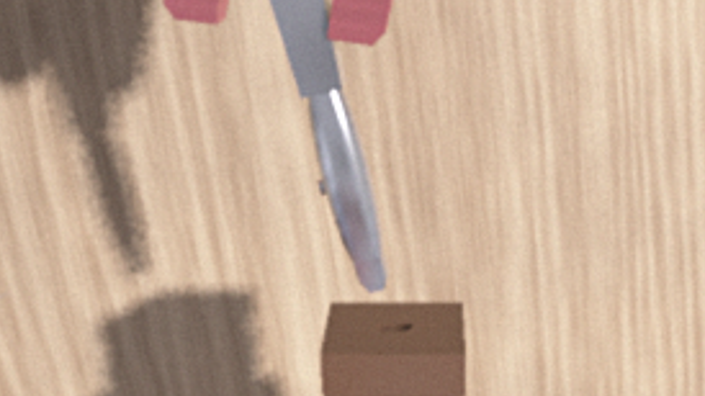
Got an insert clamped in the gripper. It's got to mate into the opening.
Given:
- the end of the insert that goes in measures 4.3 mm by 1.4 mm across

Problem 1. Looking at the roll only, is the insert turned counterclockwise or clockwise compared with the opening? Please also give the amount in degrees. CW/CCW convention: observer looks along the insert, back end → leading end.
Can't tell exactly from this view: somewhere between 30° clockwise and 6° counterclockwise. A closer look or another angle would help.
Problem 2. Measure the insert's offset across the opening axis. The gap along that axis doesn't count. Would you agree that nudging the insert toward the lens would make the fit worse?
Yes
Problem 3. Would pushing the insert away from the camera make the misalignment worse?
No
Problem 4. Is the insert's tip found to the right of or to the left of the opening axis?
Left
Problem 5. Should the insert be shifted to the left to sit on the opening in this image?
No
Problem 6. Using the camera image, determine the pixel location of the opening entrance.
(394, 326)
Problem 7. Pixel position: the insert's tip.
(376, 290)
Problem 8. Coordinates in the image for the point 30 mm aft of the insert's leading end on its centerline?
(318, 66)
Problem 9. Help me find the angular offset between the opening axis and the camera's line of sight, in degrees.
64°
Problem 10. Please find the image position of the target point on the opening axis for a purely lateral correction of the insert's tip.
(393, 276)
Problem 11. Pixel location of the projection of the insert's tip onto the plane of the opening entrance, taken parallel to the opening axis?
(377, 341)
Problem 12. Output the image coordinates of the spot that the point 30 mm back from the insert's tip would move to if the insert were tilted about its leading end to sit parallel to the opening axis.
(371, 60)
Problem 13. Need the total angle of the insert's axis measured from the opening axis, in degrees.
12°
